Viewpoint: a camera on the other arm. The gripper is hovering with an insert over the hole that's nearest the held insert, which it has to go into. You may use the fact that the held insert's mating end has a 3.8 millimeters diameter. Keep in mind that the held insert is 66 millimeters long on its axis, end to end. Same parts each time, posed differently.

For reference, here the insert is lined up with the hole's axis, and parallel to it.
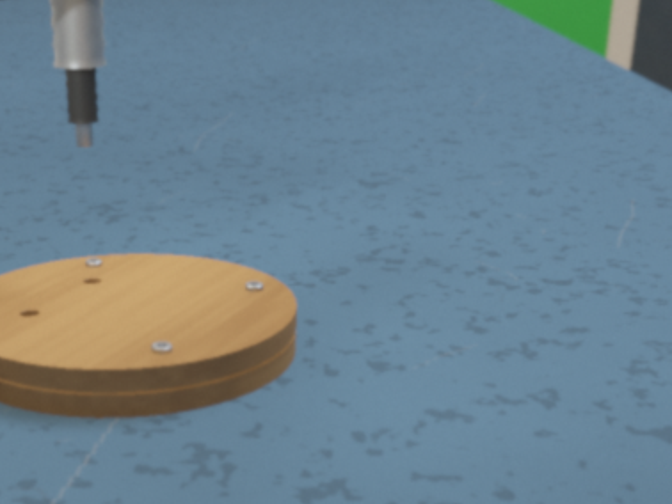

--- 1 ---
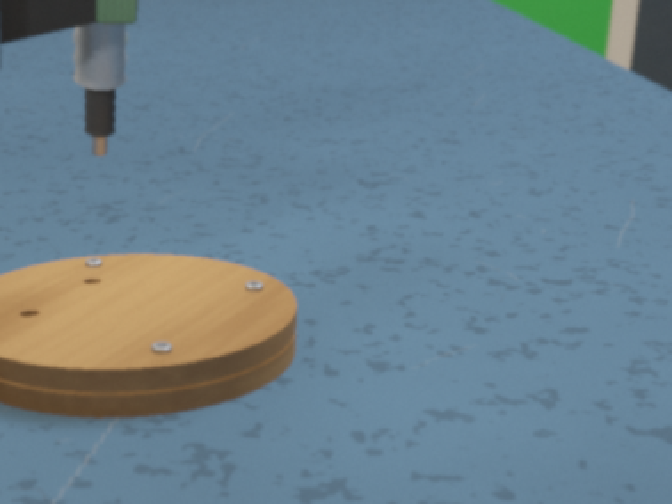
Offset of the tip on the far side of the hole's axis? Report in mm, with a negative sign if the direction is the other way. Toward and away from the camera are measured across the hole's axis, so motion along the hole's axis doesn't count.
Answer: 0.1

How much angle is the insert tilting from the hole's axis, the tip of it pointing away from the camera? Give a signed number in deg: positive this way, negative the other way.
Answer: 16.3

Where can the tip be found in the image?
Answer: (99, 152)

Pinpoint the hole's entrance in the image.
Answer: (92, 280)

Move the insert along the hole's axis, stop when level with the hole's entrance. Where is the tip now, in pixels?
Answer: (106, 280)

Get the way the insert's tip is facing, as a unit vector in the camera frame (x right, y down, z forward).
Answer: [-0.06, 0.78, 0.63]

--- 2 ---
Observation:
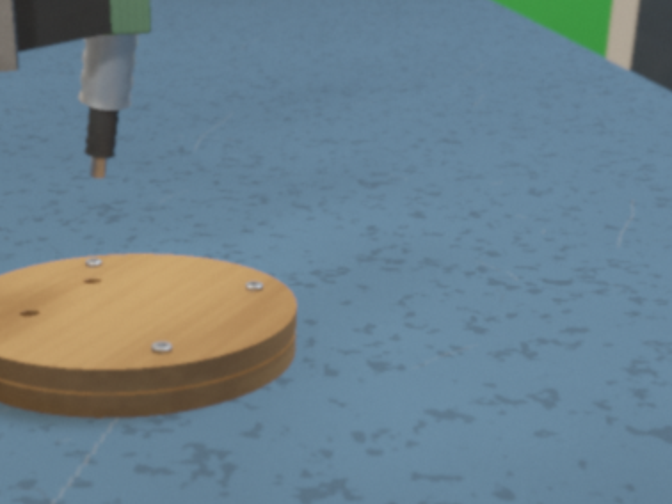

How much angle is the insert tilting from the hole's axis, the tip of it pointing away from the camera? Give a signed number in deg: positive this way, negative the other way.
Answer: 10.6

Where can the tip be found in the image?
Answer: (97, 175)

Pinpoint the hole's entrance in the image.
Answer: (92, 280)

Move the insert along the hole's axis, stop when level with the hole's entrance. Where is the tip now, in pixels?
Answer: (102, 280)

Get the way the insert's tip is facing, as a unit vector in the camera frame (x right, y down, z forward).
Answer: [-0.14, 0.83, 0.53]

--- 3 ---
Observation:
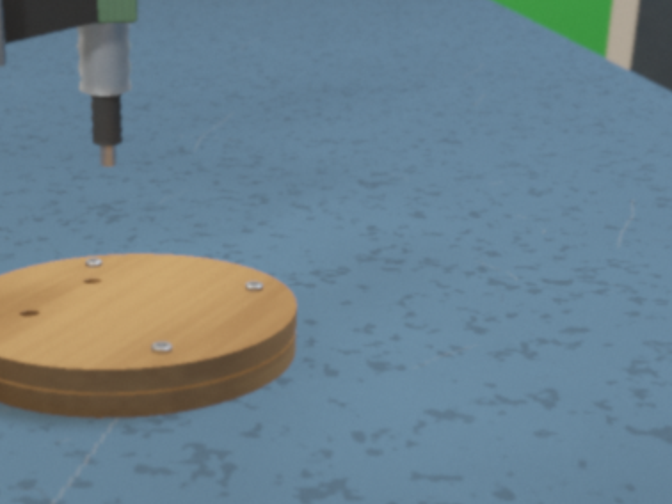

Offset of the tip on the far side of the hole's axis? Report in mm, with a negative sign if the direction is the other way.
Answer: 1.8

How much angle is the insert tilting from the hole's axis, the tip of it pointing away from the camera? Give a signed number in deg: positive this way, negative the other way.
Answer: 8.4

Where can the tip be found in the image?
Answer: (108, 164)

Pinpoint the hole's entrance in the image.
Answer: (92, 280)

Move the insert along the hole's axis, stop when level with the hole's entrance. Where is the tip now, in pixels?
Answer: (113, 277)

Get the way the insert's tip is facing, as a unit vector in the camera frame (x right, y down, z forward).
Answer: [-0.01, 0.86, 0.52]

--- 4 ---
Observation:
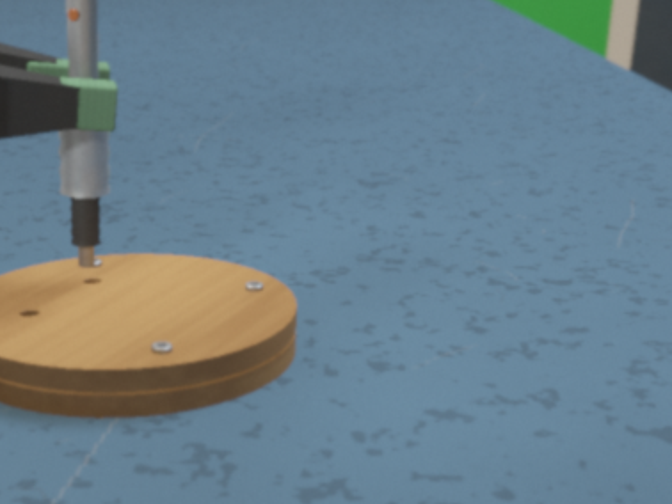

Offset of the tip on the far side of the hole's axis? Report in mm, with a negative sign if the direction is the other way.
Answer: -0.6

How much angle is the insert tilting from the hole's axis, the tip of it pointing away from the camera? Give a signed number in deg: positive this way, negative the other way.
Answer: 1.3

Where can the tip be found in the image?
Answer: (86, 265)

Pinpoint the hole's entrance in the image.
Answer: (92, 280)

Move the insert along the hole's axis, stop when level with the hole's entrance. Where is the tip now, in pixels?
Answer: (87, 281)

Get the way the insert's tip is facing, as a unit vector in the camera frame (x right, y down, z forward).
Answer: [-0.03, 0.91, 0.41]
